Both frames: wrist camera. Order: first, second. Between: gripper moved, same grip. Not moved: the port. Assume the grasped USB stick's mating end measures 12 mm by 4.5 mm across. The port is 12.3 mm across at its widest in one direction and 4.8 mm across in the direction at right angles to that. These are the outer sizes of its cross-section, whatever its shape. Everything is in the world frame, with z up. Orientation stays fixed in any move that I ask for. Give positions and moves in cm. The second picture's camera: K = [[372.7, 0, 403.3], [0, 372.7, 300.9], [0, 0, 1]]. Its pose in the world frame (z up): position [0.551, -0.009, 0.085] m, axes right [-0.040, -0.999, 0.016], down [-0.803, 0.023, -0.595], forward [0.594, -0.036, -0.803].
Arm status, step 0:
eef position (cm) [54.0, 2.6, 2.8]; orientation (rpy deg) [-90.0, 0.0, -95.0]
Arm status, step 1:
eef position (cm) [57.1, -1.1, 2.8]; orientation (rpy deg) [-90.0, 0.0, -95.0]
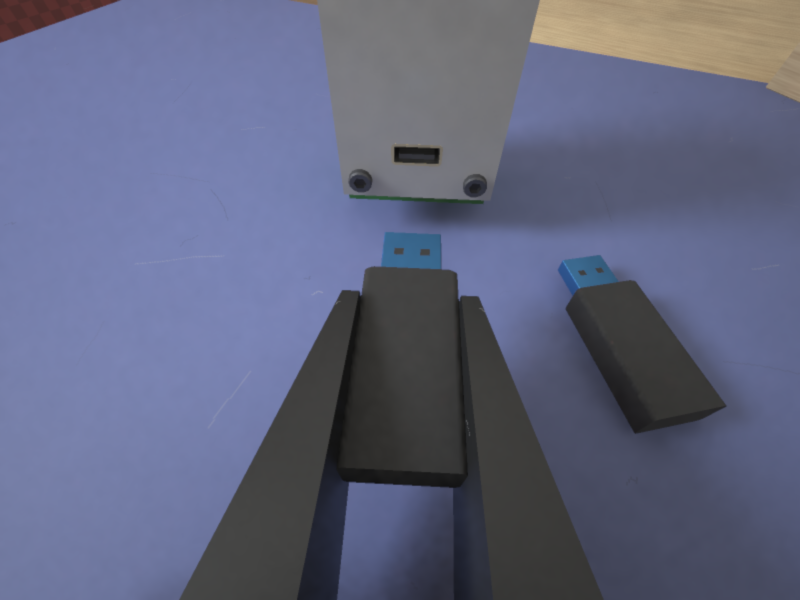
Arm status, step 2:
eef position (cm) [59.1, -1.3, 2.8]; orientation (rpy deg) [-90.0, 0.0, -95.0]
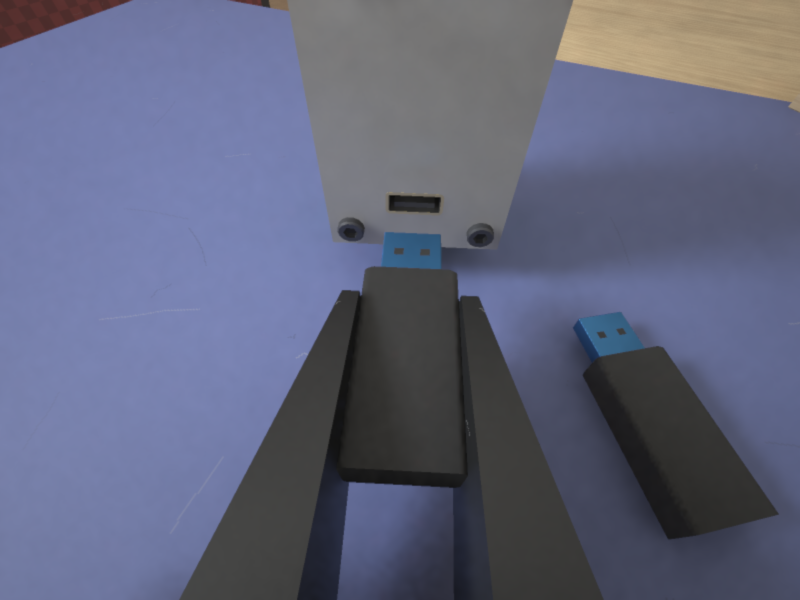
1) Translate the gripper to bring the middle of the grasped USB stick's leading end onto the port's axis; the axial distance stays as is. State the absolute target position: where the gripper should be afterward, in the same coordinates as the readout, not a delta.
[59.1, -1.3, 2.8]
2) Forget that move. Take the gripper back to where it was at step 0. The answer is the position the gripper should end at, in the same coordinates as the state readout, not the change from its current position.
[54.0, 2.6, 2.8]
